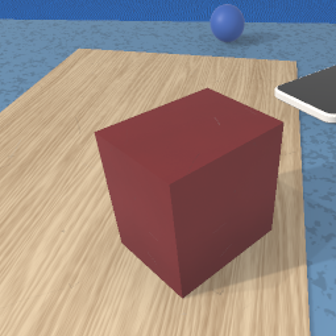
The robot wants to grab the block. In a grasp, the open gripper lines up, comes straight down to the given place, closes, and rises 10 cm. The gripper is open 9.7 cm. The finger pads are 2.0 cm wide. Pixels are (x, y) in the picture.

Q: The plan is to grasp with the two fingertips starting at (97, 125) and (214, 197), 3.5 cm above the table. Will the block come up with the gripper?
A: No
